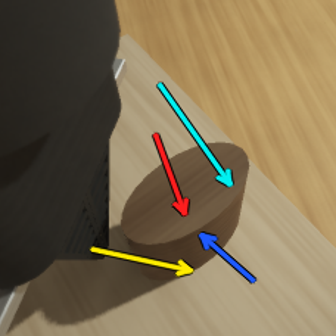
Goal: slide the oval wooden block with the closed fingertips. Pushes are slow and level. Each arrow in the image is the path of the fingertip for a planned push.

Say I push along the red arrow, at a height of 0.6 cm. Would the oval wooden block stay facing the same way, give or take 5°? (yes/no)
yes
